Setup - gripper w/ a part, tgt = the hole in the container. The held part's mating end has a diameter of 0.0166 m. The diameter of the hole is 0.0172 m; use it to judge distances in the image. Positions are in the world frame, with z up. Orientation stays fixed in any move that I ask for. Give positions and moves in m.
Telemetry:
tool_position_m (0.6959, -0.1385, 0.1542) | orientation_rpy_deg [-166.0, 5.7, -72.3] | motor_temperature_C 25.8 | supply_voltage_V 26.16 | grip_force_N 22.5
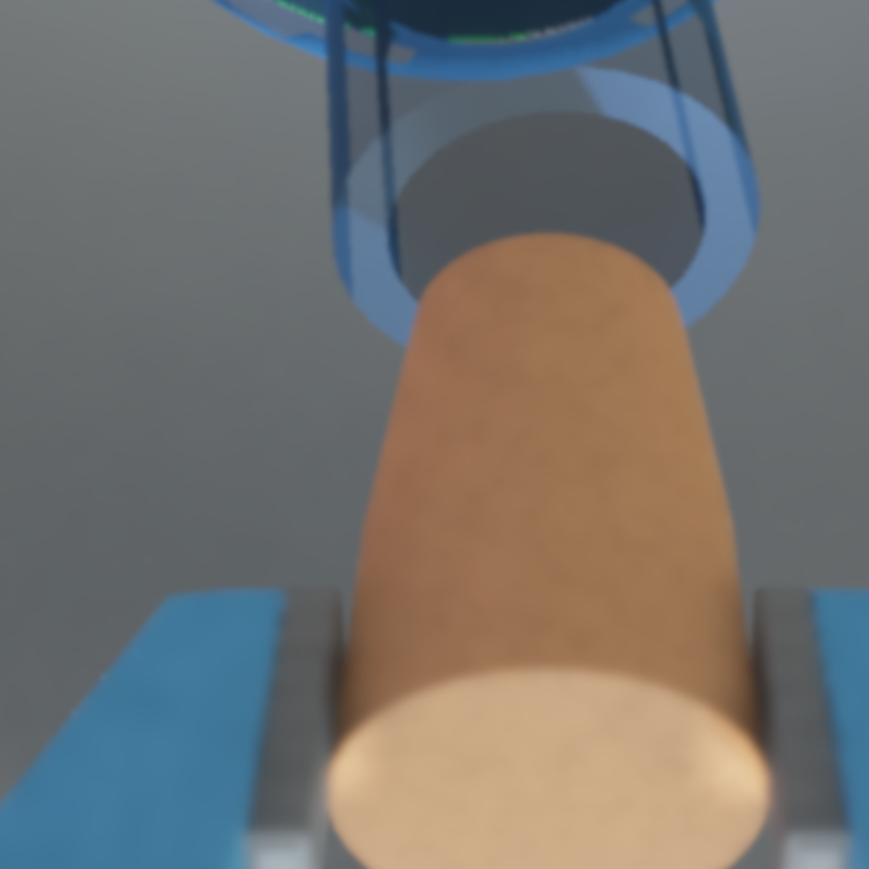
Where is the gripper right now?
(0.6959, -0.1385, 0.1542)
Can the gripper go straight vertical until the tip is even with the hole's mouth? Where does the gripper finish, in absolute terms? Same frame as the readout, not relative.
(0.6959, -0.1385, 0.1453)
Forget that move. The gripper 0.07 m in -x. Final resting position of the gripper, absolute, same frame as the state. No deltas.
(0.6259, -0.1385, 0.1542)
